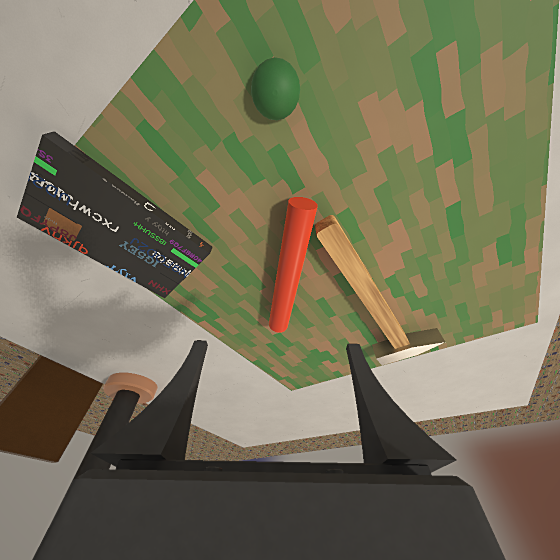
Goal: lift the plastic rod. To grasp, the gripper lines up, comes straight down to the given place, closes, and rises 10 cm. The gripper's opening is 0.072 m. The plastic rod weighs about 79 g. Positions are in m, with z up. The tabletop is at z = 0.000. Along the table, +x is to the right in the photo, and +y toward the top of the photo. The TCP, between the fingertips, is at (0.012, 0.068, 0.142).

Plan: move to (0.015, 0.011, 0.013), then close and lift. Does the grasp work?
Yes
